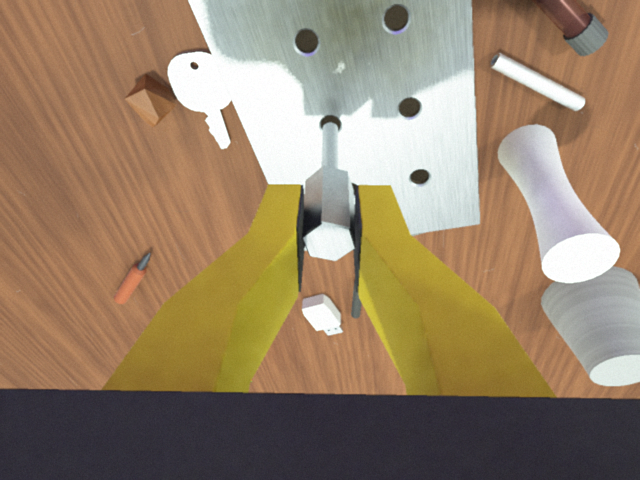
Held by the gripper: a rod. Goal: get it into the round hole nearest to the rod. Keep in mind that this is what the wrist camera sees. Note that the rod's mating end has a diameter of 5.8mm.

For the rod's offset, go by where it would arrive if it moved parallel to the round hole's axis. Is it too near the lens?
Yes
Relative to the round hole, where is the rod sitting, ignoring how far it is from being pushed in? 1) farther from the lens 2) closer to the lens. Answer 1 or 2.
2
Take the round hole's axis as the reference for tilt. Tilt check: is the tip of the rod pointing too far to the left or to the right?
left
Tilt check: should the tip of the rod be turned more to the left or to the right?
right
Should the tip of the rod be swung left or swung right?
It should be swung right.
